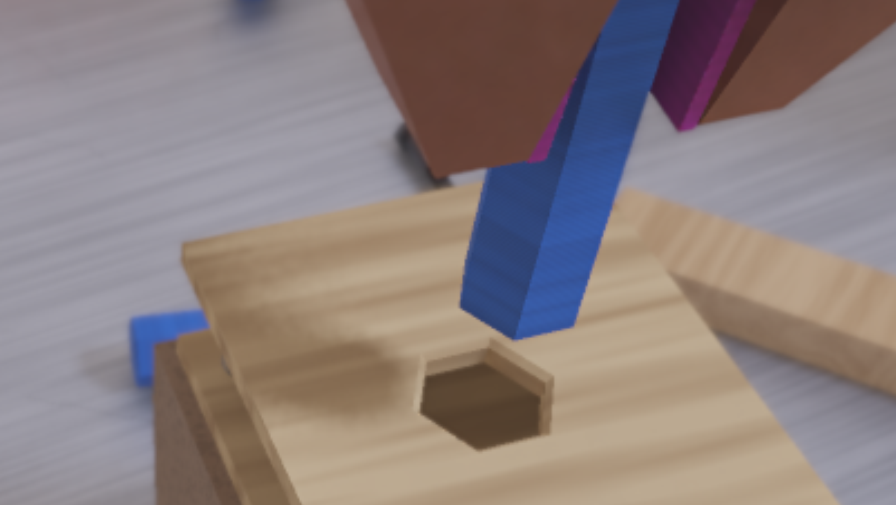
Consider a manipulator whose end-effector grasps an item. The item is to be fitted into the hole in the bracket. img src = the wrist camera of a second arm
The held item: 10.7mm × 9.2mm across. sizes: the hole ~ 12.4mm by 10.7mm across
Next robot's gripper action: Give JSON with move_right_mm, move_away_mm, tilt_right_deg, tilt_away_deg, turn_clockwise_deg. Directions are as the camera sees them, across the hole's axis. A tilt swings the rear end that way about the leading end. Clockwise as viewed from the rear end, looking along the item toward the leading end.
{"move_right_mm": -0.6, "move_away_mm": 0.5, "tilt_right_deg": 0, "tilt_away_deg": 0, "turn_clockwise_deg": 0}
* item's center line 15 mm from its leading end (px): [555, 158]
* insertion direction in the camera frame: [-0.03, 0.66, 0.75]
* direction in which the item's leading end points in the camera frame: [-0.03, 0.66, 0.75]
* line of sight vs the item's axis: 46°
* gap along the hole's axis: 12.7 mm
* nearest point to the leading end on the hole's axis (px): [511, 292]
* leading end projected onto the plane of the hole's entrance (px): [489, 398]
